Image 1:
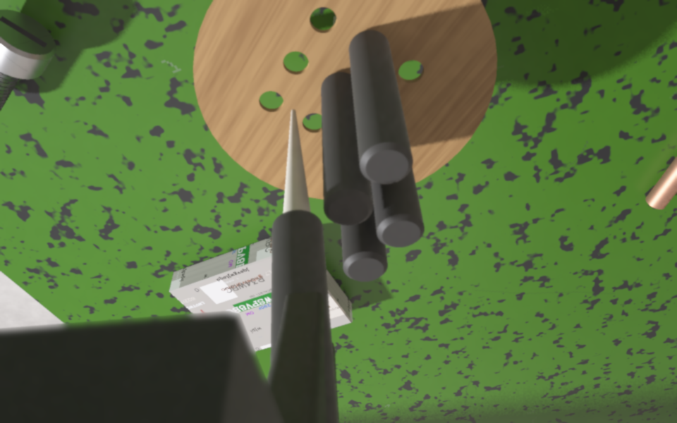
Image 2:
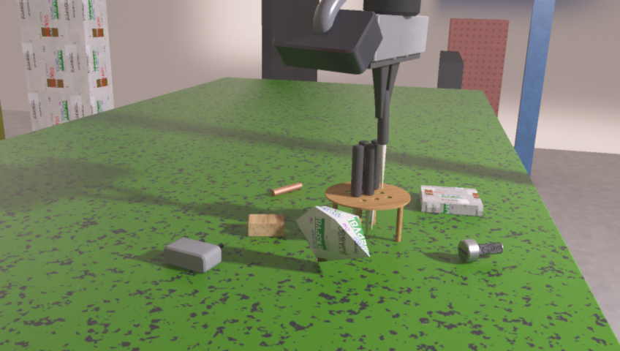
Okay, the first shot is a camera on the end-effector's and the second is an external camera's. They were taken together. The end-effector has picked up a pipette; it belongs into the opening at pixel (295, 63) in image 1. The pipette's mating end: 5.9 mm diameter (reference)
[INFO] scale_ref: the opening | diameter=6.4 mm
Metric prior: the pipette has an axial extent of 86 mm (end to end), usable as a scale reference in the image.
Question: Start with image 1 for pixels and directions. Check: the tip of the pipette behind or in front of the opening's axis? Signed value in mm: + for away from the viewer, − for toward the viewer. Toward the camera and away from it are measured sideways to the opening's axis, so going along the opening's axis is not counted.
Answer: 8.9
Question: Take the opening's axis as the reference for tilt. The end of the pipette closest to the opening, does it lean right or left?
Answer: It leans left.
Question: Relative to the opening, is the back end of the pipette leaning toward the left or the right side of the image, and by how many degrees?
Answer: Toward the right side, 2 degrees
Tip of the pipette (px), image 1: [293, 111]
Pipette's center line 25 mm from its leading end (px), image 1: [295, 175]
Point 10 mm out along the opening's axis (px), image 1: [295, 84]
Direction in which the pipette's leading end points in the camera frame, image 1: [-0.08, -0.68, 0.73]
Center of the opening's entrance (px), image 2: [375, 198]
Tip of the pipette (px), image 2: [381, 188]
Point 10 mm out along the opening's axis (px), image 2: [376, 188]
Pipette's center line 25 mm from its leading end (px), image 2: [382, 160]
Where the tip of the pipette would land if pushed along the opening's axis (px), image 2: [381, 196]
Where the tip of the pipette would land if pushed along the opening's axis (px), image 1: [294, 94]
